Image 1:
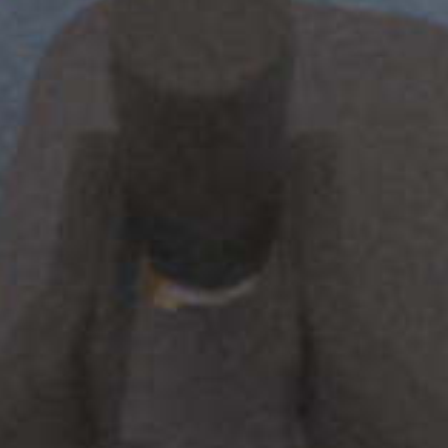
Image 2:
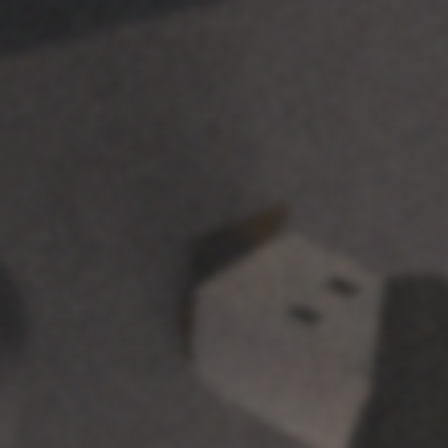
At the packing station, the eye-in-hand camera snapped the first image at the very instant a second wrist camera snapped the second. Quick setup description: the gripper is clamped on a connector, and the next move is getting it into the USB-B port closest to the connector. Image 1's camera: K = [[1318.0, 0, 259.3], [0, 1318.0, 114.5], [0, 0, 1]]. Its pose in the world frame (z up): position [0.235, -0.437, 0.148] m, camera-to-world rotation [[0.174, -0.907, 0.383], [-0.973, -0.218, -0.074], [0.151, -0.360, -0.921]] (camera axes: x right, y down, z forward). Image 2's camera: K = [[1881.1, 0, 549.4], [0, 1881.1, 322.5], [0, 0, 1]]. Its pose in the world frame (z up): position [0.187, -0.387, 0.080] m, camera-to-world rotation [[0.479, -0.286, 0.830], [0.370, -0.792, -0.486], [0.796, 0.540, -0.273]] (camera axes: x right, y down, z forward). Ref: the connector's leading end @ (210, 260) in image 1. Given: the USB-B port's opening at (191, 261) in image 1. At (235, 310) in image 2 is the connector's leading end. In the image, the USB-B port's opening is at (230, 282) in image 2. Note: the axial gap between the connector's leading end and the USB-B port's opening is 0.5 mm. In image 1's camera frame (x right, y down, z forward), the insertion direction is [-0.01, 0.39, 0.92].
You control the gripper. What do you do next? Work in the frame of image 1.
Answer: Roll the connector 9° clockwise, as seen from its tail end. Move the connector 2 mm left. Then slide it straight in.
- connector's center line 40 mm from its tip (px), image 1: (202, 59)
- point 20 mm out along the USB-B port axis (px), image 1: (181, 185)
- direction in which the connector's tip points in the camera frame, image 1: [-0.02, 0.40, 0.92]
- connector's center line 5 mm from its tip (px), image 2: (307, 348)
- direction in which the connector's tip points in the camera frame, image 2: [-0.85, -0.42, 0.32]
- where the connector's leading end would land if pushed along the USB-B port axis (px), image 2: (228, 306)
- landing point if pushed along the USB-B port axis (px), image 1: (210, 261)
